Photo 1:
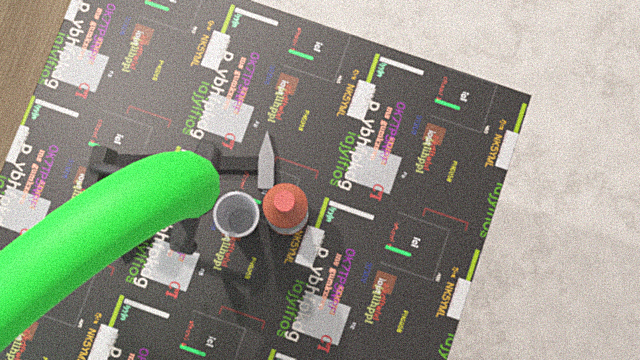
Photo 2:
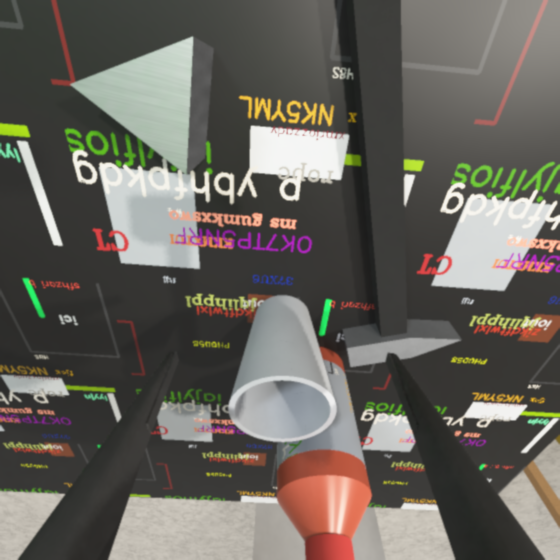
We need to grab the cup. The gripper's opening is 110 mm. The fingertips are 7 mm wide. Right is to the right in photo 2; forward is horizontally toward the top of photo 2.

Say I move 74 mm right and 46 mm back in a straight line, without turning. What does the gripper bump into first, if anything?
The cup
